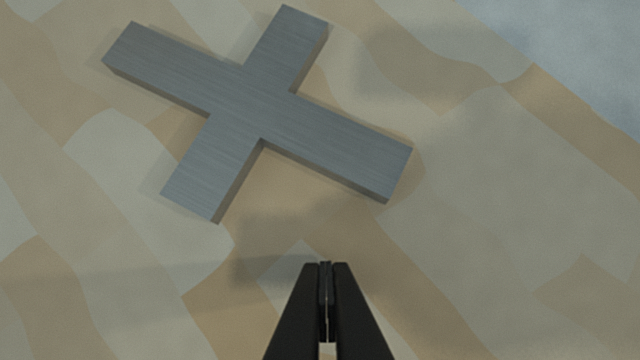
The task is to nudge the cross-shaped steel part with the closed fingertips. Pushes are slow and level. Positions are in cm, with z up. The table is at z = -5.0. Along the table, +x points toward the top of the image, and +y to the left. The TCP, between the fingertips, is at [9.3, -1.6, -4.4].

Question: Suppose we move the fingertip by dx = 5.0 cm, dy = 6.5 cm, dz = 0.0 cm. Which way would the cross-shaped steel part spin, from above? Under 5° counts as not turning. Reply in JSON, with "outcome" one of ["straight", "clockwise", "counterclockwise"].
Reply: {"outcome": "clockwise"}

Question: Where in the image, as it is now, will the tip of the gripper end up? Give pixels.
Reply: [171, 153]

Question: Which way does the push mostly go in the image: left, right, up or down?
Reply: left

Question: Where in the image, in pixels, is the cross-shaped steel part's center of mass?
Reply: [252, 108]

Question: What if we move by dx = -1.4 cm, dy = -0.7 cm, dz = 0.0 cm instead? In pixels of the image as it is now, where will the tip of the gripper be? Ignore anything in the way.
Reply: [344, 316]

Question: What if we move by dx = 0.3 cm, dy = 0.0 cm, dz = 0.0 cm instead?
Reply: [325, 268]
